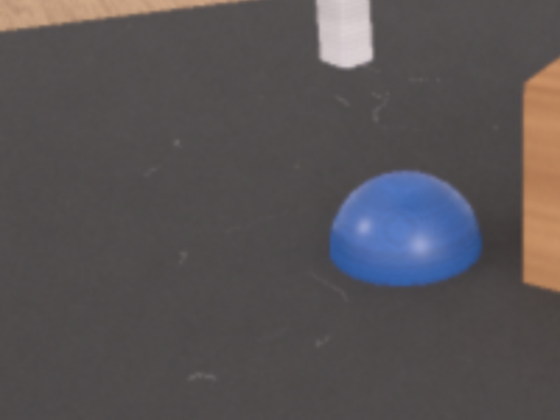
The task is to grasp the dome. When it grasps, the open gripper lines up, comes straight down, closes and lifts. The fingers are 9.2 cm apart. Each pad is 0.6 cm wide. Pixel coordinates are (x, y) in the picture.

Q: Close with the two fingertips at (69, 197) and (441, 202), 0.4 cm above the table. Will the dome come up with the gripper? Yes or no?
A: No
